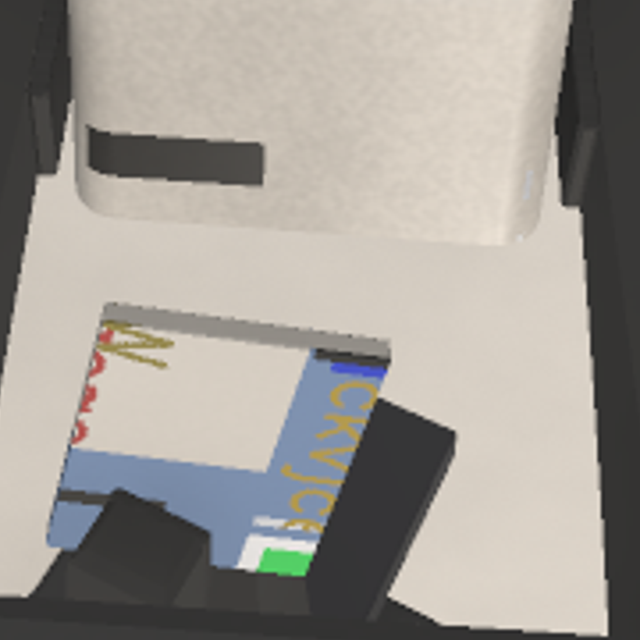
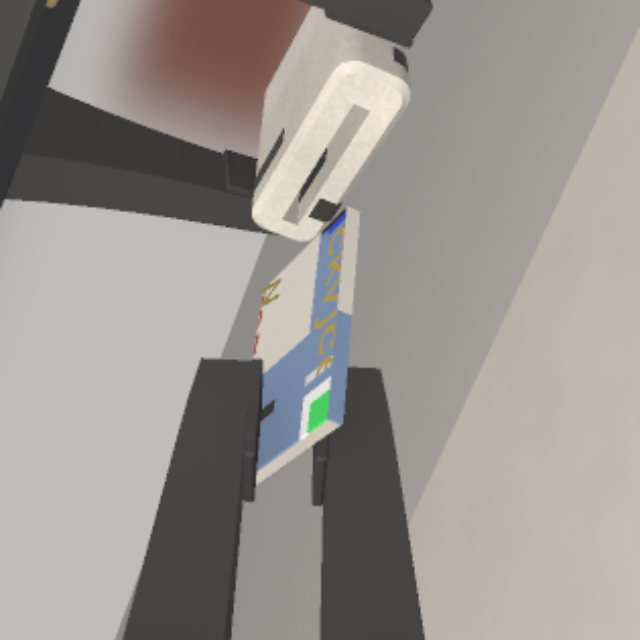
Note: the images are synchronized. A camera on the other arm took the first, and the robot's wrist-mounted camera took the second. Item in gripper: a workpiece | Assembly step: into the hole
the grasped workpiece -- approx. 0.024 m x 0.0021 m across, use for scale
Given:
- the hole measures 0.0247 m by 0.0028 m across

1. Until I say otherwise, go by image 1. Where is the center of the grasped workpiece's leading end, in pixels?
(249, 330)

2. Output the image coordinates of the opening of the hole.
(295, 180)

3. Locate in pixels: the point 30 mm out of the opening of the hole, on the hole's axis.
(282, 431)

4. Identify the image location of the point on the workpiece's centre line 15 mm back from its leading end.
(213, 440)

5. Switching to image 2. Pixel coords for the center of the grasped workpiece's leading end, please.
(309, 252)

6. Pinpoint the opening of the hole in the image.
(324, 167)

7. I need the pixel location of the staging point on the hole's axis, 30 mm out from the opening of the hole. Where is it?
(320, 305)

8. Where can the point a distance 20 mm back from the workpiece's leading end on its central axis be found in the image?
(294, 373)

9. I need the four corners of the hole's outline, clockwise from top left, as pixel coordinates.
(353, 103), (370, 111), (297, 225), (281, 219)

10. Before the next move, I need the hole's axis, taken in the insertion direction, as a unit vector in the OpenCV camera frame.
[0.05, -0.64, 0.77]

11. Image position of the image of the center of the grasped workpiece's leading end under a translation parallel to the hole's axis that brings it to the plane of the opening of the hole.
(311, 180)

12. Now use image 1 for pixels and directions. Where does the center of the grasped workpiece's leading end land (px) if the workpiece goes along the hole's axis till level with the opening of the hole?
(254, 182)

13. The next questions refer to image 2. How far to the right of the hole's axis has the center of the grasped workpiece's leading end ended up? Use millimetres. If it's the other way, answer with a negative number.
-1.8

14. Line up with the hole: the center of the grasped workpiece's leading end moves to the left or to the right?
right

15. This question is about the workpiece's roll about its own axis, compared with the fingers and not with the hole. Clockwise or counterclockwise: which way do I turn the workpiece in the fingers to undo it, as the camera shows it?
counterclockwise

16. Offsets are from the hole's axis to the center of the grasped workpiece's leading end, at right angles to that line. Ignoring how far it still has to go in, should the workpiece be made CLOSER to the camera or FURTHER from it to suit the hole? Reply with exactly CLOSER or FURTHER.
CLOSER

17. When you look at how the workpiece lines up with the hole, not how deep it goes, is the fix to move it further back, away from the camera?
No

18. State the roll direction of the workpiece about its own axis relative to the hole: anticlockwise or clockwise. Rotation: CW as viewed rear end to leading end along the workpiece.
clockwise

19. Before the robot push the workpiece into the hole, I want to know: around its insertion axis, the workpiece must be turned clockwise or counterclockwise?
Counterclockwise

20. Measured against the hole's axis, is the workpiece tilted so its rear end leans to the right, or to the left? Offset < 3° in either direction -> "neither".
left

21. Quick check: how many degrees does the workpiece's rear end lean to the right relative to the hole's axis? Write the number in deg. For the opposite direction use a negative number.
-4

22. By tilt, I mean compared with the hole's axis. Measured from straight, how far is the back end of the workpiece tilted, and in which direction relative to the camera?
10°, away from the camera

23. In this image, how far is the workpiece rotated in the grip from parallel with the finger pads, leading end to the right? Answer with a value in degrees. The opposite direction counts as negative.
3
